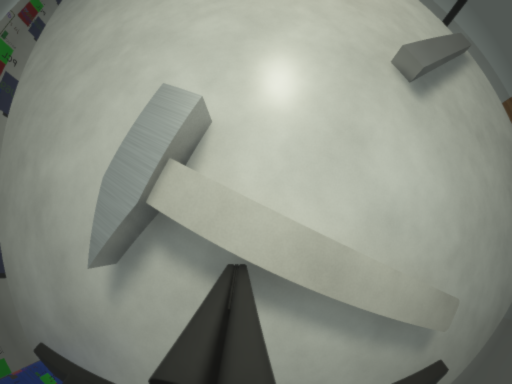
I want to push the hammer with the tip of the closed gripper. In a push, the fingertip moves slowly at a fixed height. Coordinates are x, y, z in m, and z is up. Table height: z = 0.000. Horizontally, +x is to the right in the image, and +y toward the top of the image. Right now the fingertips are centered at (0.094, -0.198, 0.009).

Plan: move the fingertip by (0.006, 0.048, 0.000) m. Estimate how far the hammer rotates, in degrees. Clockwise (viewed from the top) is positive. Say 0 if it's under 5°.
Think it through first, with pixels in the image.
The push goes from (237, 276) to (249, 189).
In the image, it goes mostly up.
The center of mass is at (165, 177). Projected to the push's height, it's at (169, 179).
The push's line passes right of the center of mass.
Pushing up, right of the center of mass, turns it counterclockwise.
Answer: -32
